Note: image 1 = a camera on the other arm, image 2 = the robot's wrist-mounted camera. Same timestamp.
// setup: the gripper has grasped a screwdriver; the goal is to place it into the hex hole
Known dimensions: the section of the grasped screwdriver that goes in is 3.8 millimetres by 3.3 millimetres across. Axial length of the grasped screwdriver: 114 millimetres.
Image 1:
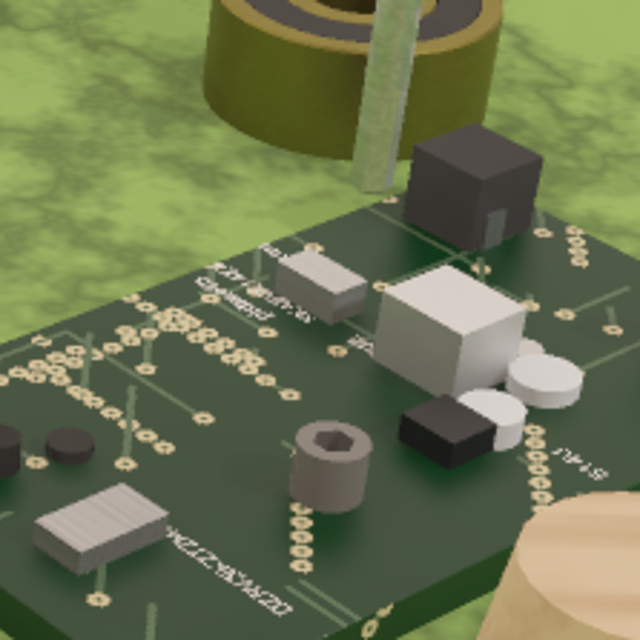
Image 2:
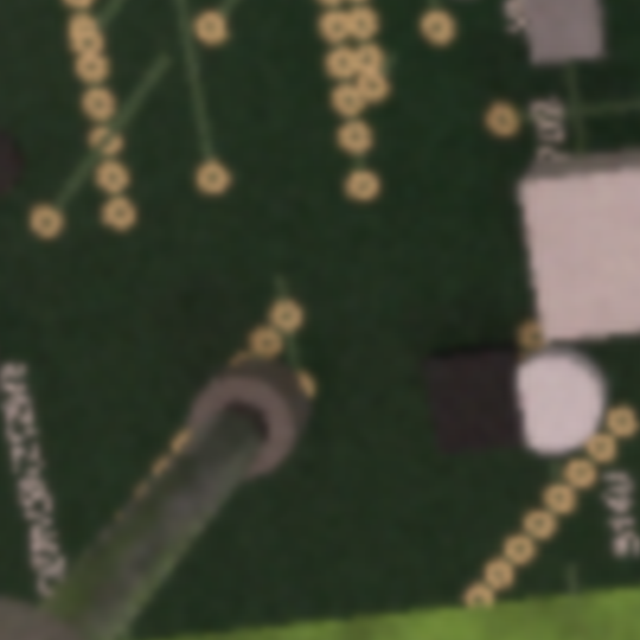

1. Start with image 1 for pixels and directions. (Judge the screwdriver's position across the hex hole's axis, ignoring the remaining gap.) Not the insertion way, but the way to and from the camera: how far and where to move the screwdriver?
7.2 mm closer to the camera
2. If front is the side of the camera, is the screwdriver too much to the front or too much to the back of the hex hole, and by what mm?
Too much to the back, 7.2 mm.
